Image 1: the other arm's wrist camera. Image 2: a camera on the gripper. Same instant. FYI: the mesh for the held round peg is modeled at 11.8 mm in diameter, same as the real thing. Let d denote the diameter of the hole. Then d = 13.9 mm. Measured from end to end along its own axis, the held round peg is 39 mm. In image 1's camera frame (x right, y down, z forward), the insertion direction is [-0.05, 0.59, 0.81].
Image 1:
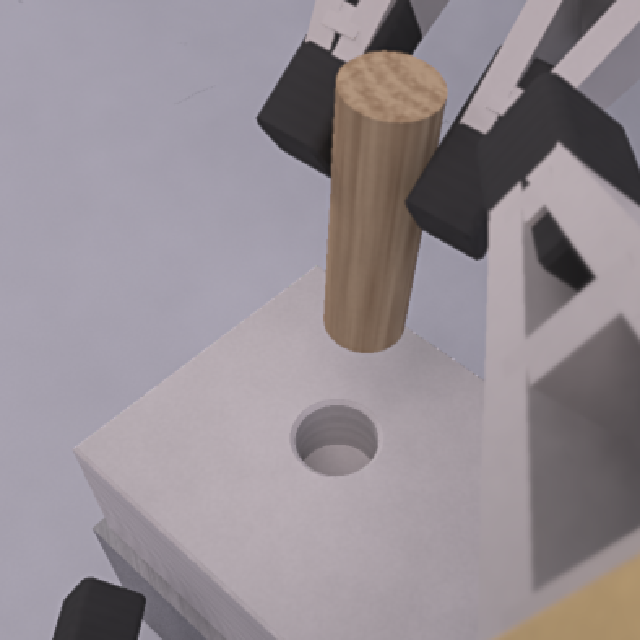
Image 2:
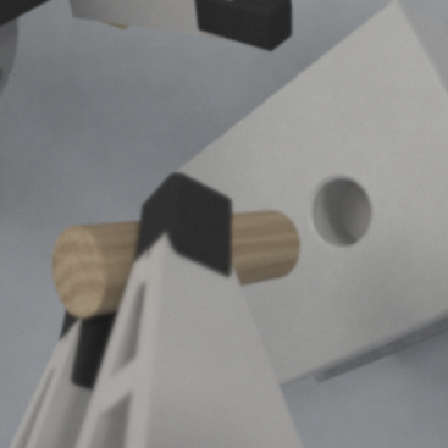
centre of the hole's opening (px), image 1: [337, 436]
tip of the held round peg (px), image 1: [364, 320]
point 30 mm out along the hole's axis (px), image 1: [336, 316]
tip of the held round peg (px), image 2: [272, 244]
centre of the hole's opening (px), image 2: [338, 212]
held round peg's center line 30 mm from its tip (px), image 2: [135, 263]
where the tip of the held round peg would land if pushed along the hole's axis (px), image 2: [347, 237]
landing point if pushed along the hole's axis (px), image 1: [361, 419]

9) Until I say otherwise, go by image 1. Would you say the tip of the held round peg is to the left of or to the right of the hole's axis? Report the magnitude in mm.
right, 4.0 mm

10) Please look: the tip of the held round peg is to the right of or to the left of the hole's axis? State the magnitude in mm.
right, 4.0 mm

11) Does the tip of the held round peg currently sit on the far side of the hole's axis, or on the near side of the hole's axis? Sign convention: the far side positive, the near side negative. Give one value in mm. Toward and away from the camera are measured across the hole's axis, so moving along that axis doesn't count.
3.5

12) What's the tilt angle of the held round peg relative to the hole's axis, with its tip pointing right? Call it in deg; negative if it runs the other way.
-3

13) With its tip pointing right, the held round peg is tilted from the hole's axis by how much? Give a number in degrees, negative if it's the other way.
-3

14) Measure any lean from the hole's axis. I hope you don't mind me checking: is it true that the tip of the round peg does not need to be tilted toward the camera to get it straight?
No

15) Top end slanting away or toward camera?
toward

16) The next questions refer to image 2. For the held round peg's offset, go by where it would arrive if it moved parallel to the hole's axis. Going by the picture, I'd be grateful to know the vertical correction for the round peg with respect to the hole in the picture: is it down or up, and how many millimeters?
Up, 5.1 mm

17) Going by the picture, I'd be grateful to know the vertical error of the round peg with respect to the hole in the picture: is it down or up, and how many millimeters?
Down, 5.1 mm

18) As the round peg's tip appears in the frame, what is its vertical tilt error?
Tip tilted up

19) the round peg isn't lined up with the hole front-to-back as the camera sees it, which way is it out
forward, toward the camera
